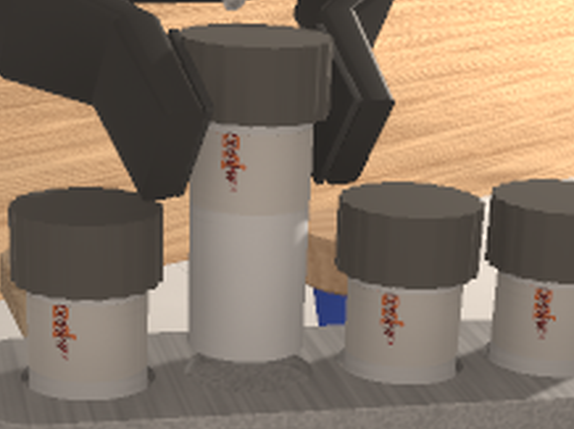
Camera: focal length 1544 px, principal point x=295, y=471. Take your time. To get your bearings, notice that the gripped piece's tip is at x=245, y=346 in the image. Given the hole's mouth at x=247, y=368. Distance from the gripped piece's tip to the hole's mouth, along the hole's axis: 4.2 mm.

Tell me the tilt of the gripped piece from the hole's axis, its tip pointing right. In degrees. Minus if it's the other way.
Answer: 0
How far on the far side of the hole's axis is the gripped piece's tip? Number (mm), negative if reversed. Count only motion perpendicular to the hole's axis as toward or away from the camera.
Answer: 1
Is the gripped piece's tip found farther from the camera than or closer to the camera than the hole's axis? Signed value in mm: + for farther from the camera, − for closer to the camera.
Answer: 1
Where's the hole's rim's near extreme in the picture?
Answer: x=247, y=392
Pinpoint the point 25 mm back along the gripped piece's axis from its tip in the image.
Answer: x=249, y=225
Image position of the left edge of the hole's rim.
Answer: x=182, y=366
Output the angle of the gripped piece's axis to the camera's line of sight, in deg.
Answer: 70
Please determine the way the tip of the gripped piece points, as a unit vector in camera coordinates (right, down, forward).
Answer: [-0.04, 0.91, 0.41]
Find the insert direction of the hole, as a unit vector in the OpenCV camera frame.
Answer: [-0.04, 0.91, 0.41]
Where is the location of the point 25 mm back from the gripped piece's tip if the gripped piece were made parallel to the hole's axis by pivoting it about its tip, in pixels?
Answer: x=248, y=225
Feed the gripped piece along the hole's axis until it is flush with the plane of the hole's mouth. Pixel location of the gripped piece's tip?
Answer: x=244, y=366
